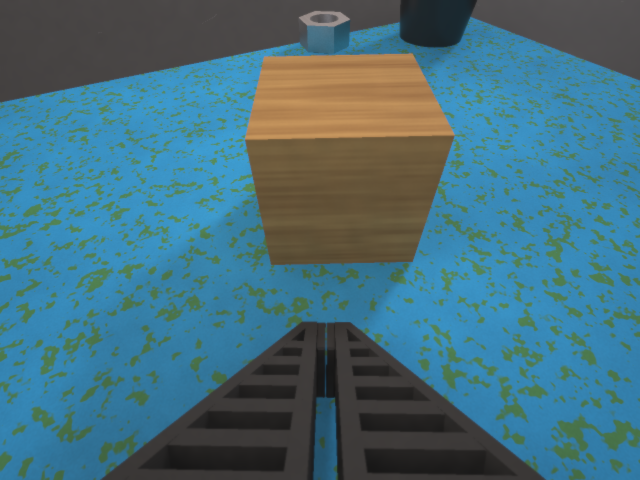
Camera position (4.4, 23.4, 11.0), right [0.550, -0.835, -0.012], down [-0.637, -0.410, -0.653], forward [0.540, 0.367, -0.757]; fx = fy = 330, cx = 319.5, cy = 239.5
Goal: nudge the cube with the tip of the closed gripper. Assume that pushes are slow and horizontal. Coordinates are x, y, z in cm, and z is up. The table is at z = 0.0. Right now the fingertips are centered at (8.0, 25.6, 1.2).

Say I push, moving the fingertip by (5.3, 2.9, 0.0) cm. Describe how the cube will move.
It slides along with almost no turn.

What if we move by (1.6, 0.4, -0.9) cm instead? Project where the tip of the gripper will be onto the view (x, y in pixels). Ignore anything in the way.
(341, 312)
